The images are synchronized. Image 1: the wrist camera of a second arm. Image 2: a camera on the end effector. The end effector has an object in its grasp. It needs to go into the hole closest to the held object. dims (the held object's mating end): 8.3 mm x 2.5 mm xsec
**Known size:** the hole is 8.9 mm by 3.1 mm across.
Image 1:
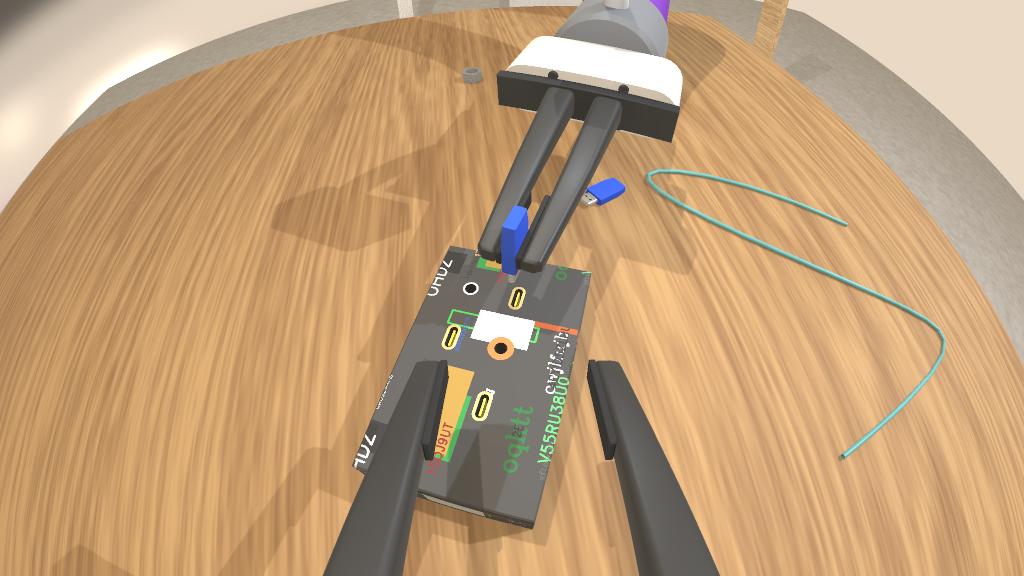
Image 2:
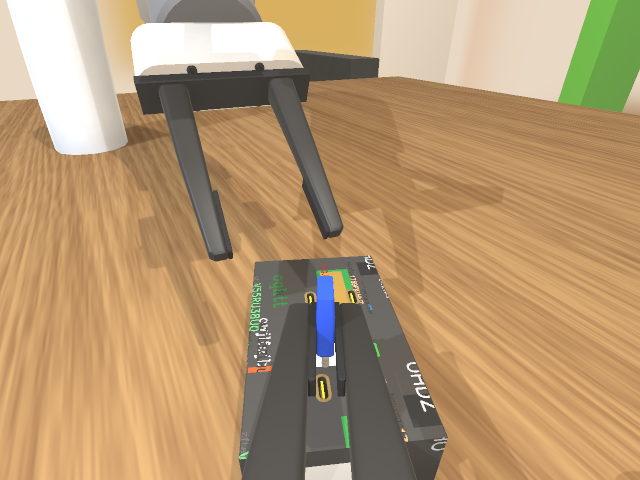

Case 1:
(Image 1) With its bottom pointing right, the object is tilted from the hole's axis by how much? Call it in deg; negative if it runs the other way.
-0.9
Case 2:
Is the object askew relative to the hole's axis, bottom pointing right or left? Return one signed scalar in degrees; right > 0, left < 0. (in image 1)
-0.9
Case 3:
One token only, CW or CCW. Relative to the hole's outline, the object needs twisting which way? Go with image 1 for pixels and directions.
CCW
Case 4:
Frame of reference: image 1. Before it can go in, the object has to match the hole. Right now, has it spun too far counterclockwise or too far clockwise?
clockwise
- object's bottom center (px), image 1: [514, 274]
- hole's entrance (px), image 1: [517, 298]
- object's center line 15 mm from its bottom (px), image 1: [514, 246]
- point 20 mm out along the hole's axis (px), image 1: [516, 264]
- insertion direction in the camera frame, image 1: [0.02, 0.61, 0.79]
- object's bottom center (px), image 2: [325, 357]
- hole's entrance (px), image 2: [322, 387]
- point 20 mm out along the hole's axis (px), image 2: [323, 345]
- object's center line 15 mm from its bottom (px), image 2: [325, 322]
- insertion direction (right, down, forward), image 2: [-0.01, 0.86, 0.51]
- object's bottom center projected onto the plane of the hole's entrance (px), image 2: [324, 386]
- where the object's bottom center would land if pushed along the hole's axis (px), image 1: [515, 298]
